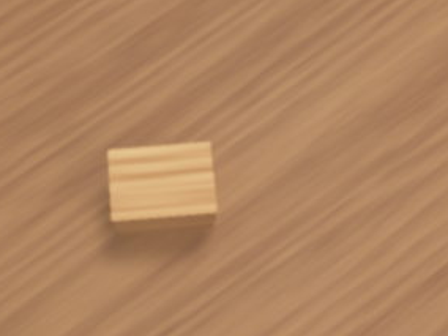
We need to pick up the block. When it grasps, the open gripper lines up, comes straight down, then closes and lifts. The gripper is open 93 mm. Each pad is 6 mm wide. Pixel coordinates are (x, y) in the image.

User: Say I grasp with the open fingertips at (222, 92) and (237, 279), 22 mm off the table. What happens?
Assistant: The fingers miss it, and close on air.
